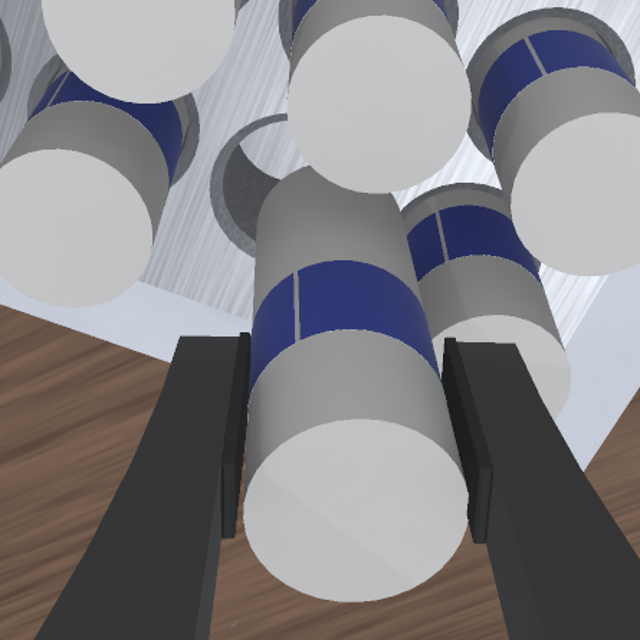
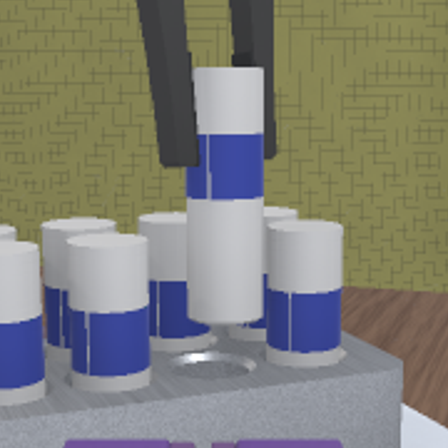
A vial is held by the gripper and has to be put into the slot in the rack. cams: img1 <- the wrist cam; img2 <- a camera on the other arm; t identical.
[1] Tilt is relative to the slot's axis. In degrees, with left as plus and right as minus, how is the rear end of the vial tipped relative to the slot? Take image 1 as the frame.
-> -2°
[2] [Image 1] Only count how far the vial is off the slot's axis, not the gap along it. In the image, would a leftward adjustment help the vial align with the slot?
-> Yes
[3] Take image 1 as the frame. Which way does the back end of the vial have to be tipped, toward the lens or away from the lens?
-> Away from the lens
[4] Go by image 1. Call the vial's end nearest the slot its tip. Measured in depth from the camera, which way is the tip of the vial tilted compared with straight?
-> Away from the camera
